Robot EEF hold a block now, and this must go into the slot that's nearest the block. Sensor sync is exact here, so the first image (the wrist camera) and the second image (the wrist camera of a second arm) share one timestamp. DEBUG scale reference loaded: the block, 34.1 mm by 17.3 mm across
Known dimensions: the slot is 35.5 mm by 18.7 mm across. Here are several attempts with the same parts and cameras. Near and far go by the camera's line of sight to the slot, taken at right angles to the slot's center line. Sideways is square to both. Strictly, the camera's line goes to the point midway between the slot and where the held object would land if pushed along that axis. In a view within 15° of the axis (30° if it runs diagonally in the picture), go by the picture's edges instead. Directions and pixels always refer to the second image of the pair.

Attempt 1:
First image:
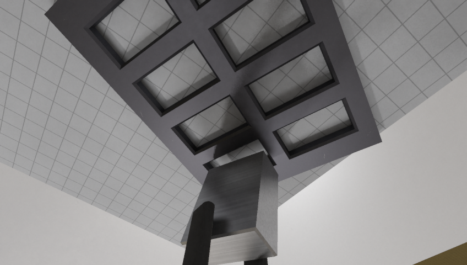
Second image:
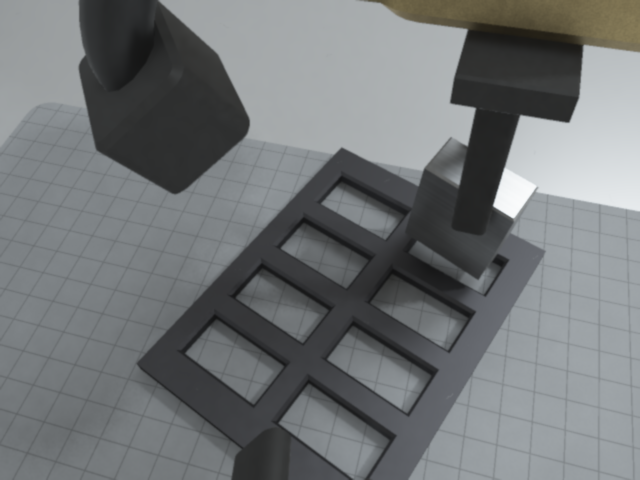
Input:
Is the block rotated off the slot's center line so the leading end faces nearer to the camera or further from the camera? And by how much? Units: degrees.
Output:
further, 4°
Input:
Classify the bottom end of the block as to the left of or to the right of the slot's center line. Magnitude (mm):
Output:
left, 3 mm
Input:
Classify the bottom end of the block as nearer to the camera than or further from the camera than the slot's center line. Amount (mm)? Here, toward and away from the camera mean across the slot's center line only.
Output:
further, 1 mm
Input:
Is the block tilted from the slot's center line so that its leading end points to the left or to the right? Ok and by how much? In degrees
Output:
left, 4°
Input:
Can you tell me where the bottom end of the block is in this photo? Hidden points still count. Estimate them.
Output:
[451, 241]
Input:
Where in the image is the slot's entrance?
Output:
[455, 254]
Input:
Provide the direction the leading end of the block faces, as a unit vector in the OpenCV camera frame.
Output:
[-0.02, 0.49, 0.87]
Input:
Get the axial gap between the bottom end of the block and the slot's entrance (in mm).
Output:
7 mm

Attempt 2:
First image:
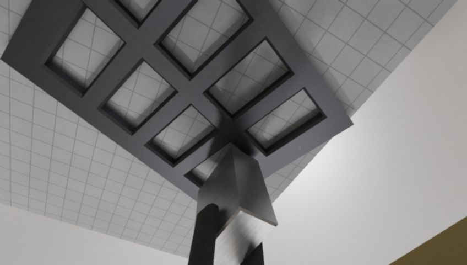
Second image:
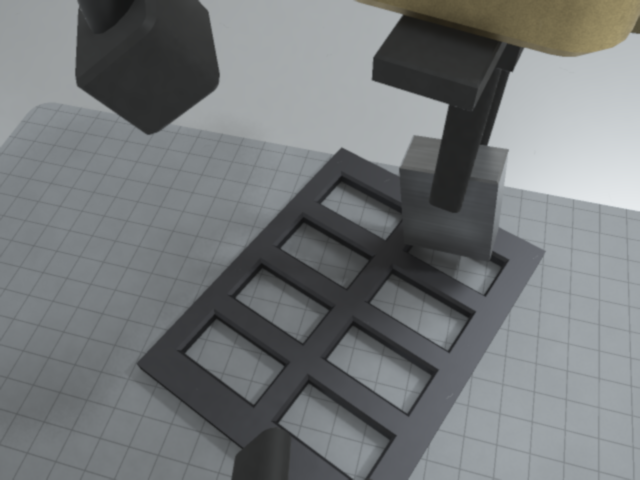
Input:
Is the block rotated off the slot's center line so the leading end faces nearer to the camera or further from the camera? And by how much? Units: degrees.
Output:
nearer, 1°
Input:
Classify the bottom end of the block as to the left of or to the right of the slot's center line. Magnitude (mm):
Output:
left, 4 mm
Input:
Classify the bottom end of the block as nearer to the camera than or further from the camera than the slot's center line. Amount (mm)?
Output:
further, 4 mm
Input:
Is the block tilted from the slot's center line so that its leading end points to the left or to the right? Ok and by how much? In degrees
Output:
right, 8°
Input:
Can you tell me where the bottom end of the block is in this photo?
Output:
[451, 237]
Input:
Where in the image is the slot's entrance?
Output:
[455, 254]
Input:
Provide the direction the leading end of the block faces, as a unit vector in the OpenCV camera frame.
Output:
[0.16, 0.61, 0.77]
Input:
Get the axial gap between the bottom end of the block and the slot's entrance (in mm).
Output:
5 mm

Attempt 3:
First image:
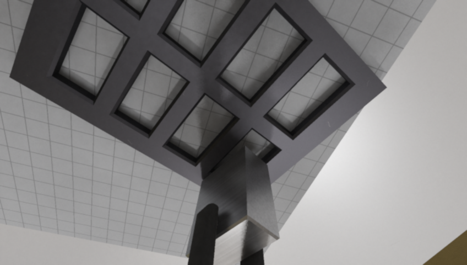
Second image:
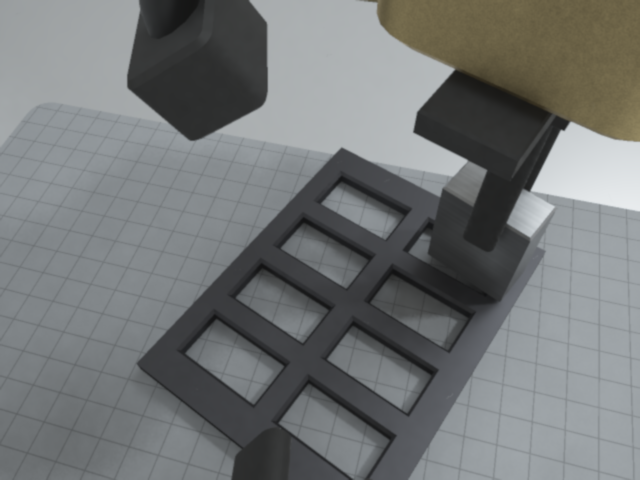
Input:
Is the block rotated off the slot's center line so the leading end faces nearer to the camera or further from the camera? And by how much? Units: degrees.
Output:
further, 2°
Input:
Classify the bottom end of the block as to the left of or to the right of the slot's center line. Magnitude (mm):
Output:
right, 8 mm
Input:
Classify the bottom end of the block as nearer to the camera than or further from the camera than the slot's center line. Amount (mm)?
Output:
nearer, 2 mm
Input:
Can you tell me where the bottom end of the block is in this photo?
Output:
[474, 263]
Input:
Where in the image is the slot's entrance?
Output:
[455, 254]
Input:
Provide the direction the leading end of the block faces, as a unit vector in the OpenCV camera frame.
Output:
[0.04, 0.54, 0.84]
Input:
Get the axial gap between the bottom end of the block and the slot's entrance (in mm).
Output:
1 mm
